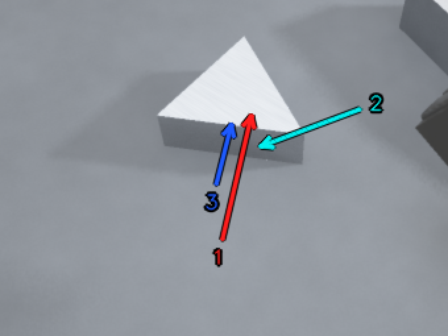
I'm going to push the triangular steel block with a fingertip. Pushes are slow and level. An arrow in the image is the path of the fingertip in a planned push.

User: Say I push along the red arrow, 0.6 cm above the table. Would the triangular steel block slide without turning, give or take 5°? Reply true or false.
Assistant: false
